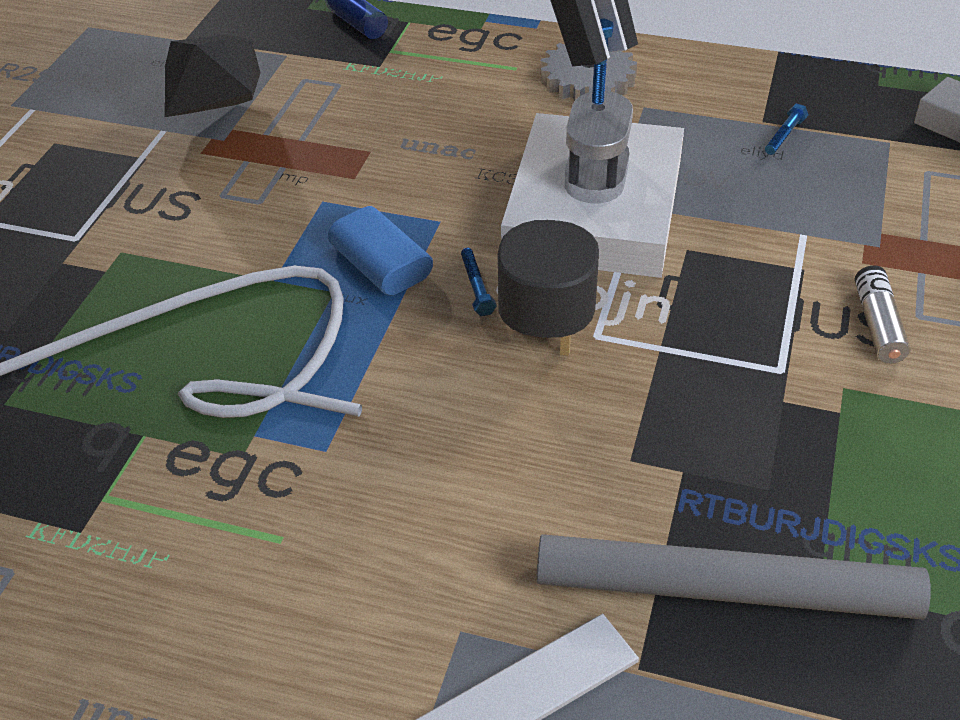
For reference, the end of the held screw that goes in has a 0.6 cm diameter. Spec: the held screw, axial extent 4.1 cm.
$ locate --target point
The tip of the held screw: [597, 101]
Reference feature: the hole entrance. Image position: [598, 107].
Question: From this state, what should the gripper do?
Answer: It's lined up and straight, so push it straight in.
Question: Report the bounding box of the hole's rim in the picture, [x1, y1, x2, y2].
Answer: [591, 103, 605, 111]
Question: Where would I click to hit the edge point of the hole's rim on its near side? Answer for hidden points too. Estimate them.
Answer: [597, 111]
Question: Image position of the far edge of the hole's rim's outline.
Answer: [598, 103]
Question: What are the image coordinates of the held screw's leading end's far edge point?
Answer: [598, 98]
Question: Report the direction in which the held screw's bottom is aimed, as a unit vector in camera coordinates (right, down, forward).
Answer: [0.02, 0.70, 0.71]
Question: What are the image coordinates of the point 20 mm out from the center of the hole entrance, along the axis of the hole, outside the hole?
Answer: [600, 70]
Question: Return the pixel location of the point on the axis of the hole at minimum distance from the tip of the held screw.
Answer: [598, 101]
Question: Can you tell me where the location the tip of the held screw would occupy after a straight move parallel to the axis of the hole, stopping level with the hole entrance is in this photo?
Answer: [597, 107]
